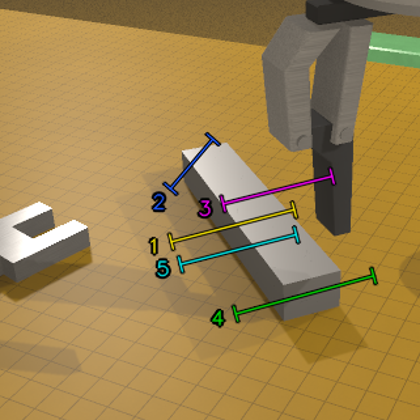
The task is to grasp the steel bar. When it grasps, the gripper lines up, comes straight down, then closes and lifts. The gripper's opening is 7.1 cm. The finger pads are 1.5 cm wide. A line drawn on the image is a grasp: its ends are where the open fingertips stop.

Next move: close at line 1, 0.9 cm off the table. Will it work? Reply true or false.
true
